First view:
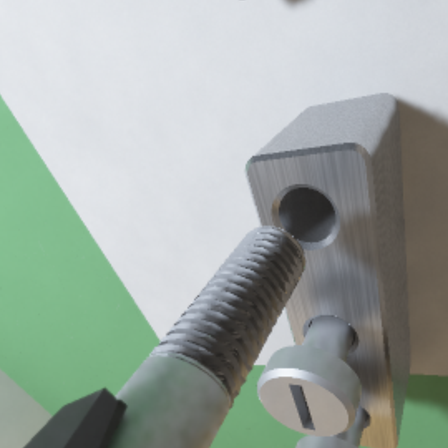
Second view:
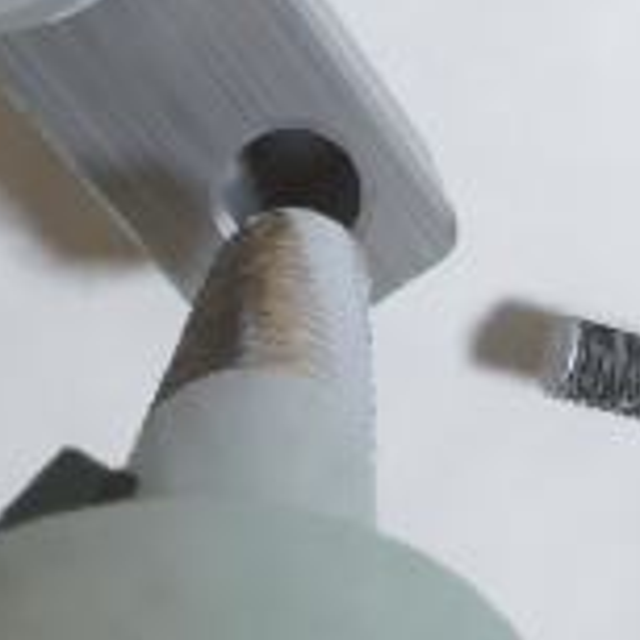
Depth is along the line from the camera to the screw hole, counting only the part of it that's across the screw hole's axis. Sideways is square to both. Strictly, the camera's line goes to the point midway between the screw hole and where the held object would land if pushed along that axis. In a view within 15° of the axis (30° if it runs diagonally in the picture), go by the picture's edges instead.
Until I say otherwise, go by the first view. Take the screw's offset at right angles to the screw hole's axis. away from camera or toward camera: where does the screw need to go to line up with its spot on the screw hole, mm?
away from camera, 3.4 mm
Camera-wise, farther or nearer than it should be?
Nearer
